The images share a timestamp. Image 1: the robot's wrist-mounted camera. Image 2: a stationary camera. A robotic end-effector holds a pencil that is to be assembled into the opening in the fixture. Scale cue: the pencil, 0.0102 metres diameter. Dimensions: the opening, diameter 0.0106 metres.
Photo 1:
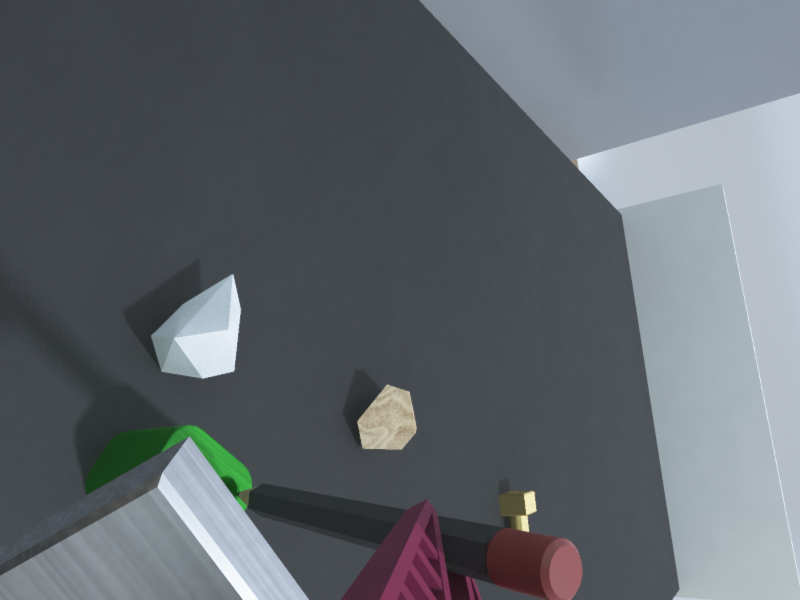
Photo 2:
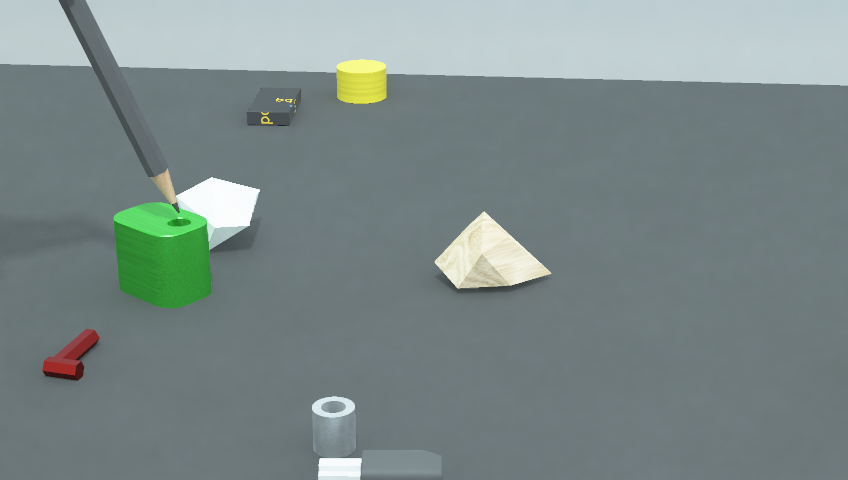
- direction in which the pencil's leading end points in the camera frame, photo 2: [0.37, 0.85, 0.37]
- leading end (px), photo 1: (237, 493)
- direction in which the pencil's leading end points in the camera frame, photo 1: [-0.58, 0.16, 0.80]
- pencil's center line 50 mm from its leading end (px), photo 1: (301, 509)
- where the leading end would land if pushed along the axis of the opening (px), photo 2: (179, 222)
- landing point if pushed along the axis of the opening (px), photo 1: (228, 494)
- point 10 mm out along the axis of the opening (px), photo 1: (246, 491)
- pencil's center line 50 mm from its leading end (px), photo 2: (129, 114)
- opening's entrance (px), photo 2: (179, 221)
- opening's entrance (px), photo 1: (227, 491)

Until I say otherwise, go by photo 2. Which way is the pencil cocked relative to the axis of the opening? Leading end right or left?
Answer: right
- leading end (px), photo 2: (179, 212)

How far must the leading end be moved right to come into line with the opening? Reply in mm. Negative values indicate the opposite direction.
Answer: -0.2

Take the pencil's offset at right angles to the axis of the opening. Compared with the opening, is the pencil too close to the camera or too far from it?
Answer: Too close

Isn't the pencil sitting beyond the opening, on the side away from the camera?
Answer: No

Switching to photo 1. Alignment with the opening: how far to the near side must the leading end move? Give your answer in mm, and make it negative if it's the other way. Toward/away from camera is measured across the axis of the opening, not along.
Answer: 0.6
